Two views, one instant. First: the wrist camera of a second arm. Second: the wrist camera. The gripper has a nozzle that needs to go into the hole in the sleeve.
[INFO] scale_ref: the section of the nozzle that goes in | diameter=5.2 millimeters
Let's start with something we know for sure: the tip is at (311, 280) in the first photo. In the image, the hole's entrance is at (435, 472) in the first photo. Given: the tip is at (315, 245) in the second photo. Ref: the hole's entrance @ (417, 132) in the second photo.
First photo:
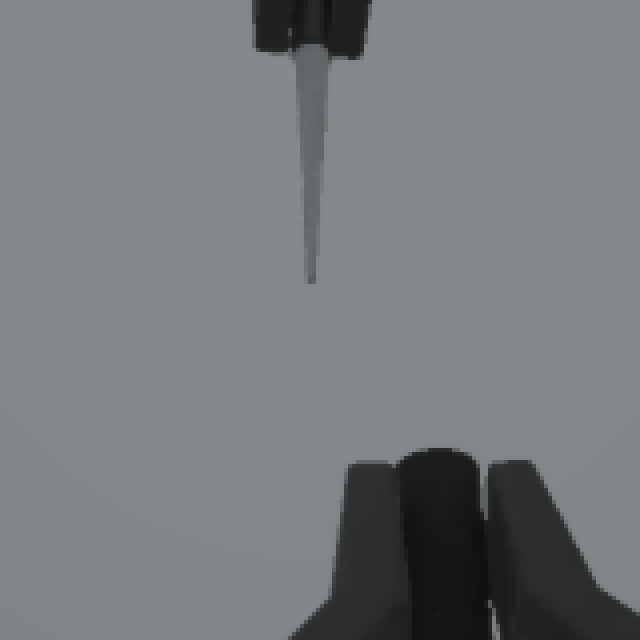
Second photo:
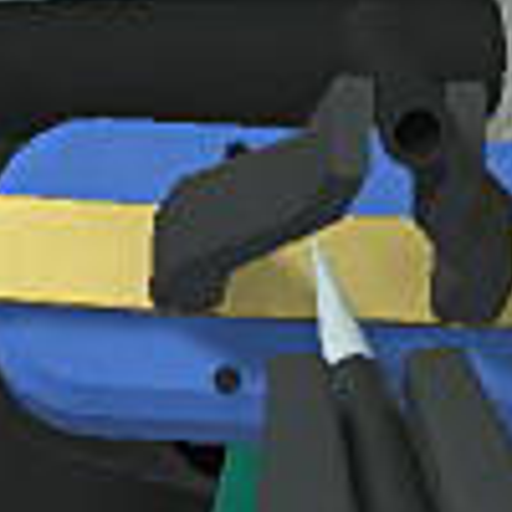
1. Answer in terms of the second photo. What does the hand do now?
Swing the nozzle's tail end 5 deg to the far side, pivoting on its tip. Shift the nozzle 16 mm right and 2 mm to the near side. Then guide it straight in.
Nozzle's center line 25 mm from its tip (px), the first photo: (311, 149)
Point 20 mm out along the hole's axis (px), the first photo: (427, 334)
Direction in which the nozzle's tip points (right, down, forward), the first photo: [0.00, 0.61, -0.79]
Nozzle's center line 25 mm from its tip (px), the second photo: (334, 311)
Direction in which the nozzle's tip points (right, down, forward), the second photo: [0.01, -0.09, 1.00]
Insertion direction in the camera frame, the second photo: [0.01, -0.18, 0.98]
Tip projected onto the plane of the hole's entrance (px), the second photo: (302, 184)
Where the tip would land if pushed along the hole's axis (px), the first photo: (309, 433)

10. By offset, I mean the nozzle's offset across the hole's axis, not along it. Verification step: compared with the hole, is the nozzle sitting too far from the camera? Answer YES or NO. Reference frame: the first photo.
NO

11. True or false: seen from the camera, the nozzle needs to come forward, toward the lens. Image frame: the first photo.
False
